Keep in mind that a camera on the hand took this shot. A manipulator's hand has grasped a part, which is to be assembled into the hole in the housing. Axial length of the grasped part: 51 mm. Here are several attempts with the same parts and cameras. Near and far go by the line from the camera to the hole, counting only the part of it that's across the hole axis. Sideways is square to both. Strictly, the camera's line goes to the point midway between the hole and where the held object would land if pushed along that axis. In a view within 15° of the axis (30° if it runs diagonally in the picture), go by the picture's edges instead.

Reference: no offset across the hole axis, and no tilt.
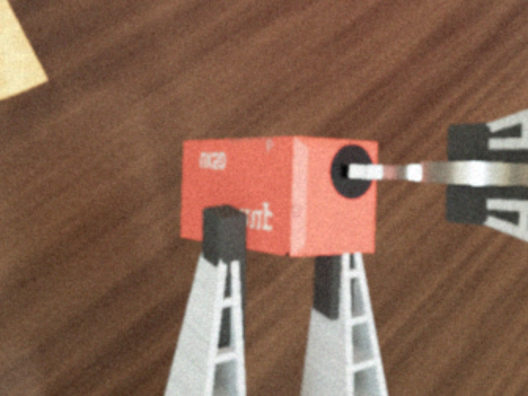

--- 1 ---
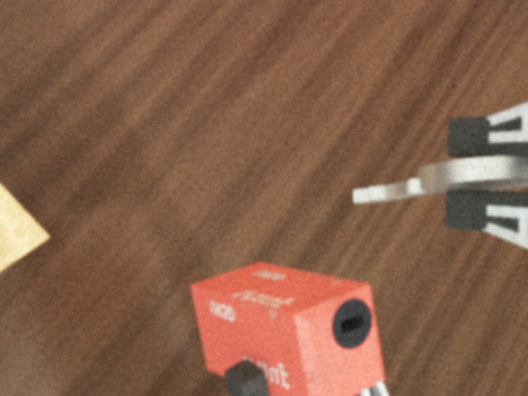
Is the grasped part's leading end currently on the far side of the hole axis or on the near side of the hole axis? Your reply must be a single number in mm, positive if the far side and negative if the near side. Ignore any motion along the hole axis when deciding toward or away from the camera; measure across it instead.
-13.8
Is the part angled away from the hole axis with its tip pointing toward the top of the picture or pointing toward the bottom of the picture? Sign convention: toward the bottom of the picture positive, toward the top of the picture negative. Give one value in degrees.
7
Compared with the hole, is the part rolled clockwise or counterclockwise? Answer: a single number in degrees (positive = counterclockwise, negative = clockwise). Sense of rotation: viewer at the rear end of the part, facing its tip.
-14
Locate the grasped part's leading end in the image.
[357, 197]
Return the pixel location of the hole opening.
[352, 323]
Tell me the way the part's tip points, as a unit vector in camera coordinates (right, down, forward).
[-0.63, 0.12, 0.76]

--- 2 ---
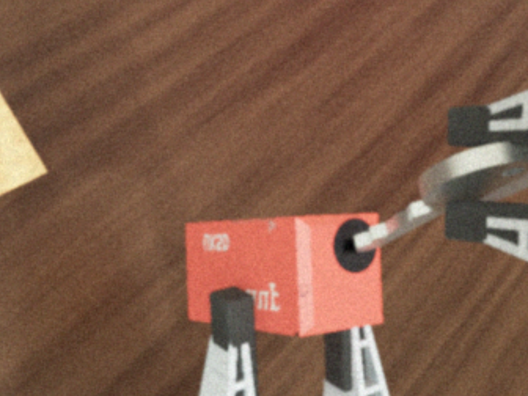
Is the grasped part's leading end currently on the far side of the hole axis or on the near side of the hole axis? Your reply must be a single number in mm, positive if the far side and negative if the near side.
-1.3
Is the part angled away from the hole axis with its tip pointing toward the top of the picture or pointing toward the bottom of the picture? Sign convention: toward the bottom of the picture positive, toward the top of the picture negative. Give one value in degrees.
18
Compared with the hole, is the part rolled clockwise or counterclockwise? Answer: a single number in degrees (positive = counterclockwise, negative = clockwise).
-1
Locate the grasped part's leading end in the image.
[359, 245]
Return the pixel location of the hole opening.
[355, 245]
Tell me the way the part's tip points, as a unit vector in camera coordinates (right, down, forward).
[-0.62, 0.38, 0.69]

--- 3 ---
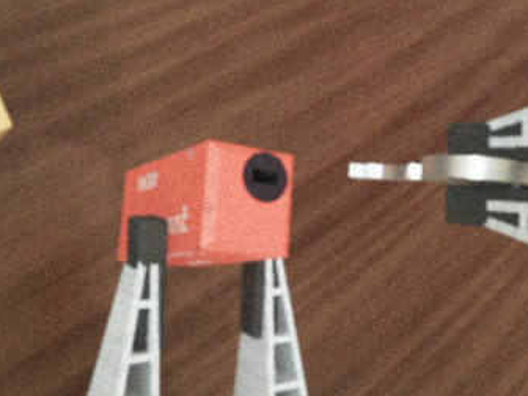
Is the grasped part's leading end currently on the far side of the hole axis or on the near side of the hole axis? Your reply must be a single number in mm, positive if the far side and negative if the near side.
7.6
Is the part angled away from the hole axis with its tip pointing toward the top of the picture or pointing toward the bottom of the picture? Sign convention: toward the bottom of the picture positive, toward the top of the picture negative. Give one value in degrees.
-9
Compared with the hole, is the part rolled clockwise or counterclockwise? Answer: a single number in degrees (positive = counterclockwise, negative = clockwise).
2
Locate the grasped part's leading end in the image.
[352, 171]
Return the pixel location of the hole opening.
[265, 177]
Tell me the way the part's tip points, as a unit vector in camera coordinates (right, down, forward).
[-0.66, -0.02, 0.75]

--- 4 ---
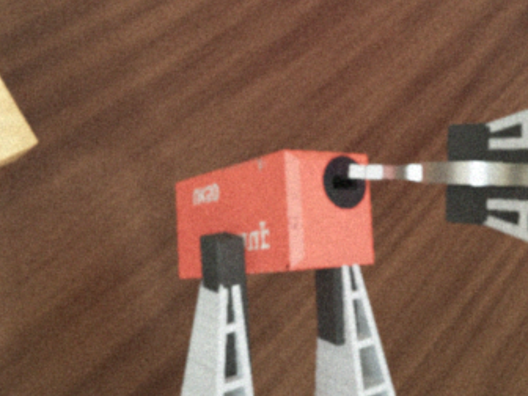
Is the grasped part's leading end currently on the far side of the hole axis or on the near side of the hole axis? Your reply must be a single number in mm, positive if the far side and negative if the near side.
0.4
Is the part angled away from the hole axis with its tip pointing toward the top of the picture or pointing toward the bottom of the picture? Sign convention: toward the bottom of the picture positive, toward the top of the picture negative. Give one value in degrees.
-9
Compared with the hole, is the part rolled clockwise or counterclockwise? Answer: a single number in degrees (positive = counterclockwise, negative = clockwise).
0
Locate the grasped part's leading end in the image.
[352, 171]
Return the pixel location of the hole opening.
[344, 182]
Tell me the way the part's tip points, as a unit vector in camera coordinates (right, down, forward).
[-0.66, -0.02, 0.75]

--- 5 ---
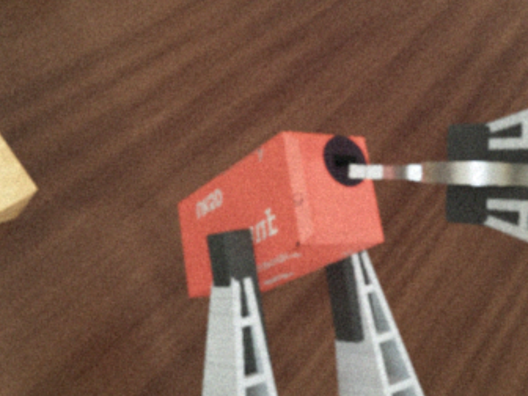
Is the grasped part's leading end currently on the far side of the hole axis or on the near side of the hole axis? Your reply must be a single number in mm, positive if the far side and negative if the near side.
-2.0
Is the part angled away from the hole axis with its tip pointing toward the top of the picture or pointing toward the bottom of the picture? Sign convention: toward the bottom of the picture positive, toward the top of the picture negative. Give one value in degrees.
-17
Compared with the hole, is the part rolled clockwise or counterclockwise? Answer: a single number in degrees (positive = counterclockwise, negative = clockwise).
0
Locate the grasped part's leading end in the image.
[352, 171]
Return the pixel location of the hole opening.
[345, 161]
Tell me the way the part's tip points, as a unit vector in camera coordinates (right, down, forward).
[-0.66, -0.02, 0.75]

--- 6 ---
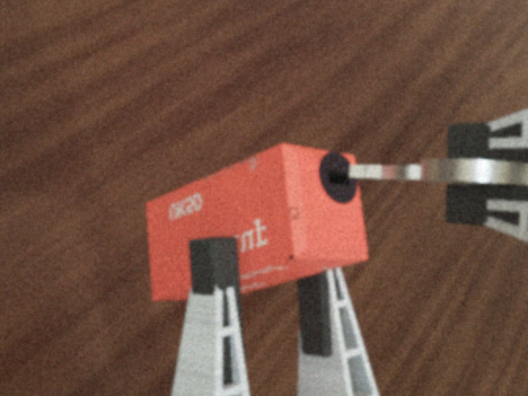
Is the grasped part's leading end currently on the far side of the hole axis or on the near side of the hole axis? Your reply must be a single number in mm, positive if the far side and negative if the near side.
-1.4
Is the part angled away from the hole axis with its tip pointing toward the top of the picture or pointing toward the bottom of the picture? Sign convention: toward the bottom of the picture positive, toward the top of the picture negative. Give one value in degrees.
-13
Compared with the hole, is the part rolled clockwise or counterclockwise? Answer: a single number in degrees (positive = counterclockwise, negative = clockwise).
0
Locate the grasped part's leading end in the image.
[352, 171]
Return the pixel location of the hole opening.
[338, 177]
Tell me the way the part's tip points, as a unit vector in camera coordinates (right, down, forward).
[-0.66, -0.02, 0.75]

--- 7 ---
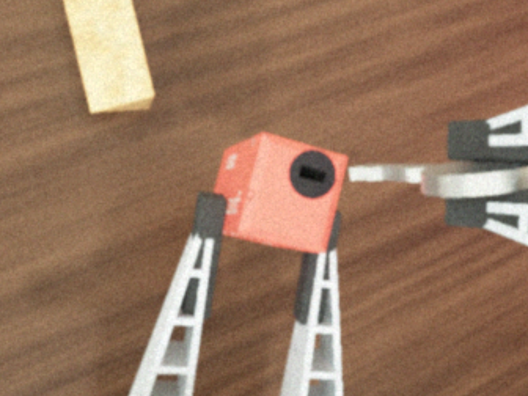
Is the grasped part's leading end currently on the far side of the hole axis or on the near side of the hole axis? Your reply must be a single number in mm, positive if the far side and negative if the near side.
2.3
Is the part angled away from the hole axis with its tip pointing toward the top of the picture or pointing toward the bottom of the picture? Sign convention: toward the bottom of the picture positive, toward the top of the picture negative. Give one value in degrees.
-6
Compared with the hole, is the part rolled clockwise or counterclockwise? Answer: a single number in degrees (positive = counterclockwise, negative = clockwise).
25
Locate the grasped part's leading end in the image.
[352, 172]
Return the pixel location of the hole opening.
[312, 174]
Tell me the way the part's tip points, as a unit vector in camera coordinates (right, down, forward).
[-0.66, -0.02, 0.75]
